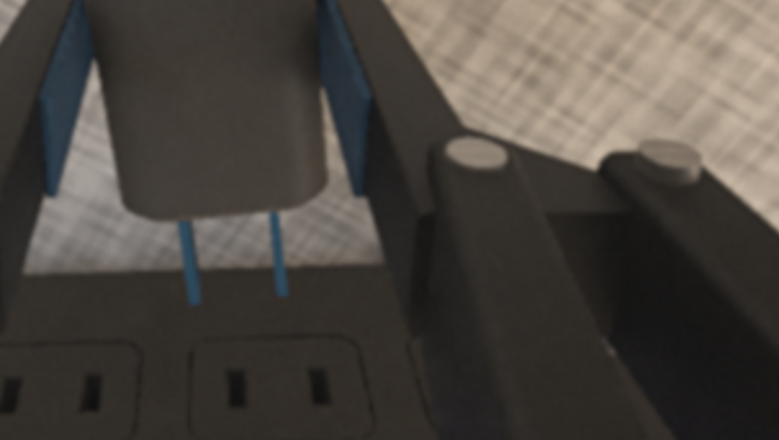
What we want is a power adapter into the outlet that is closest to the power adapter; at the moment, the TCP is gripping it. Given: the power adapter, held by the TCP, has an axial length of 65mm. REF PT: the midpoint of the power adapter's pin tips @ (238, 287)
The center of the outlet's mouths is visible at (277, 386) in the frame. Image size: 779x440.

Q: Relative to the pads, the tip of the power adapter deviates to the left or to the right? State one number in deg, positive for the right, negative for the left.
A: 7

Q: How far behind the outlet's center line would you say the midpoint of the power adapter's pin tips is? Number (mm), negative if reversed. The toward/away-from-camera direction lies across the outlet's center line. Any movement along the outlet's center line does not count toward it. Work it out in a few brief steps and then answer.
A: Tip at (238, 287), outlet at (277, 386)
Gap along the axis ≈ 18.6 mm
Pushed straight in, it lands at (241, 386)
Its miss has a component of 0.0 px toward the viewer
Scale that way ≈ 4.86 px/mm
Offset = 0.0 / 4.86 = 0.0 mm
Final answer: 0.0

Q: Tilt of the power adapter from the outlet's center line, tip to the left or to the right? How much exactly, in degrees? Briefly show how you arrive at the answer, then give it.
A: Tip at (238, 287)
30 mm back along its center line: (215, 110)
If it were straight, that would be at (233, 106)
The difference has a component of 17.6 px to the left
At about 7.38 px/mm, that's 17.6 / 7.38 = 2.4 mm
Its tail end leans asin(2.4 / 30) = 5° that way, so its tip points to the right
Final answer: right, 5°

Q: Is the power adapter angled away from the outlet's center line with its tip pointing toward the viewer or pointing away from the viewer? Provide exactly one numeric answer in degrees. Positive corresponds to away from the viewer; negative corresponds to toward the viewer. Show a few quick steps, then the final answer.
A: Tip at (238, 287)
30 mm back along its center line: (215, 110)
If it were straight, that would be at (233, 106)
The difference has a component of 3.3 px toward the viewer
At about 3.49 px/mm, that's 3.3 / 3.49 = 0.9 mm
Its tail end leans asin(0.9 / 30) = 2° that way, so its tip points away from the viewer
Final answer: 2

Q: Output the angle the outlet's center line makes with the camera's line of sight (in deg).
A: 46°
